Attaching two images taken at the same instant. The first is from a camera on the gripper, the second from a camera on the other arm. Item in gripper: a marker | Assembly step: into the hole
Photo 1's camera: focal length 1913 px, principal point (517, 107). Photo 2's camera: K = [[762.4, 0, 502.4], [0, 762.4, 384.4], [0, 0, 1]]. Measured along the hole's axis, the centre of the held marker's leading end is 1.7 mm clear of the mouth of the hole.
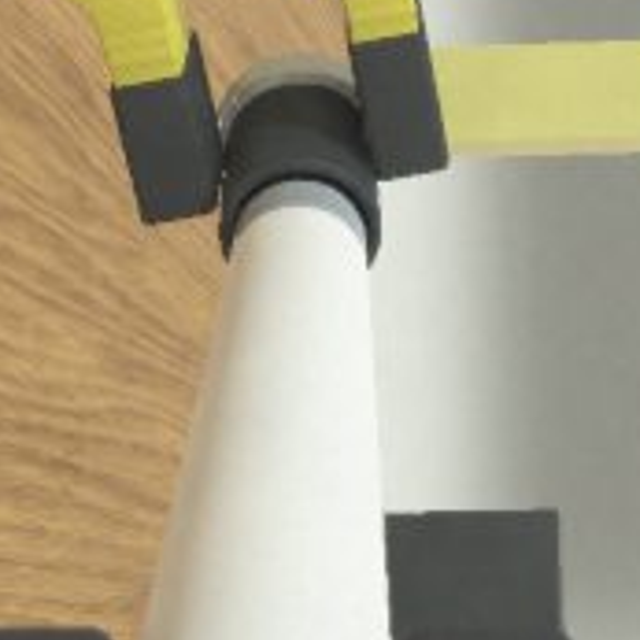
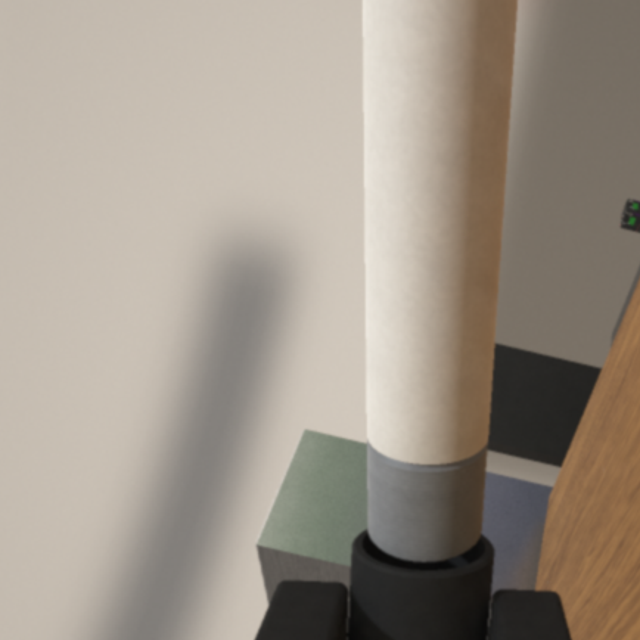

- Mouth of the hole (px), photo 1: (300, 234)
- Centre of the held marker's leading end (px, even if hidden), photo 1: (300, 242)
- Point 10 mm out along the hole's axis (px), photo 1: (300, 276)
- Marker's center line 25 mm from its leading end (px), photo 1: (295, 299)
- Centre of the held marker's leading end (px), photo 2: (425, 531)
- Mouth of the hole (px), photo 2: (424, 543)
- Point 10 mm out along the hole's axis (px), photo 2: (428, 471)
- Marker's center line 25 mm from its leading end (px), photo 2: (430, 356)
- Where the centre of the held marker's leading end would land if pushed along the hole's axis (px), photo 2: (424, 543)
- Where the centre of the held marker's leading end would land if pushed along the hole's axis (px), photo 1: (300, 235)
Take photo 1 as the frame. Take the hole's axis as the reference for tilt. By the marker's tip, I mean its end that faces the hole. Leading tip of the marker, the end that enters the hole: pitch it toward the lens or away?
Toward the lens
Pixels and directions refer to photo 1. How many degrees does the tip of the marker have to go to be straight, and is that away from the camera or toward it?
14°, toward the camera
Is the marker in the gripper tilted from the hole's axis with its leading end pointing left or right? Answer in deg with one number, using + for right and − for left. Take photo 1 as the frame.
1
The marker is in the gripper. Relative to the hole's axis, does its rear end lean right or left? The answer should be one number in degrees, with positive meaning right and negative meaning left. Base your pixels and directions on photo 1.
-1
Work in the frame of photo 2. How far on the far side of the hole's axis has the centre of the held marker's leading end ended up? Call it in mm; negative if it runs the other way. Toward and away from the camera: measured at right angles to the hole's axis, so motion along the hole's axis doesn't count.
0.1
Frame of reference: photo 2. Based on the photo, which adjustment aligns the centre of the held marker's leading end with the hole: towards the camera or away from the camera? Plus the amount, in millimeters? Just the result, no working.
0.1 mm towards
